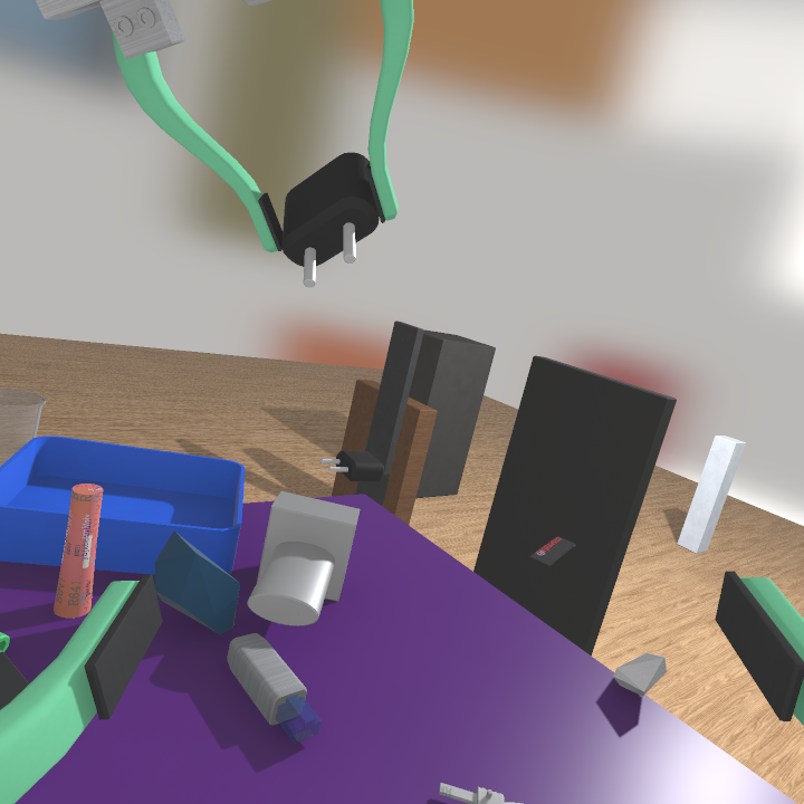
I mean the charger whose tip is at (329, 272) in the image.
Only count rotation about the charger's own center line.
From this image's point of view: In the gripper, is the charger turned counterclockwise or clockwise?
Counterclockwise
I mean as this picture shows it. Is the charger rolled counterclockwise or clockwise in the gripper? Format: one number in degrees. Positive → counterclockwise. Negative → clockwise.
20
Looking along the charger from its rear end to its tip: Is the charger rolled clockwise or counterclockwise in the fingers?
Clockwise
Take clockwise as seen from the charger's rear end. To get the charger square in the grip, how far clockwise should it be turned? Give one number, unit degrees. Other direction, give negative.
-20
